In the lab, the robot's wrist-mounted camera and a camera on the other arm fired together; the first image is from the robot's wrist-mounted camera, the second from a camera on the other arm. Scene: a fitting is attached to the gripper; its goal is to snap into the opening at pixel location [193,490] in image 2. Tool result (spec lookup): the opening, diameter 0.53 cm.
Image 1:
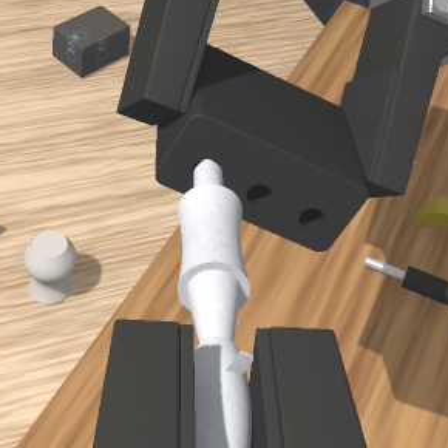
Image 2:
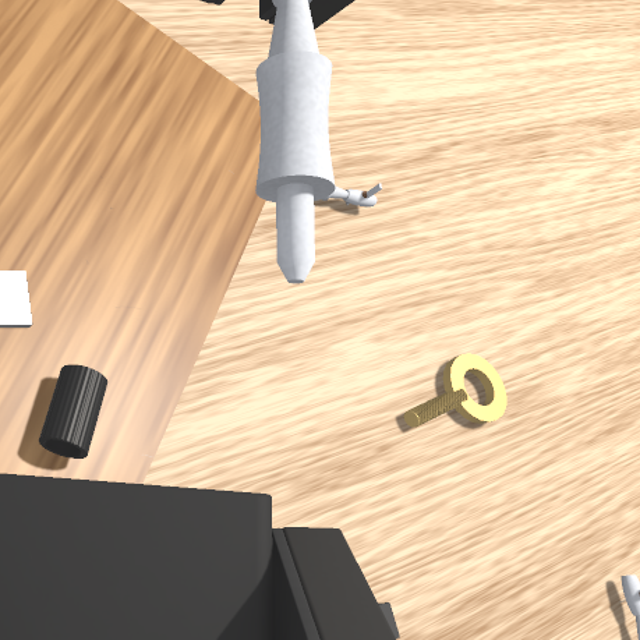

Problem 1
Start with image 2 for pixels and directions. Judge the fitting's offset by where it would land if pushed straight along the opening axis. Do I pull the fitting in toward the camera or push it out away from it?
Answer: Push it out away from the camera, 15 mm.

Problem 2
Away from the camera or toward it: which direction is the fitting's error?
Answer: Toward the camera.

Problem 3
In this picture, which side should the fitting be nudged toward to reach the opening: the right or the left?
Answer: It should be nudged toward the left.

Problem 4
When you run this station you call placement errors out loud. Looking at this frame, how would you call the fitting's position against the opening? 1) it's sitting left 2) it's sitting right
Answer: 2
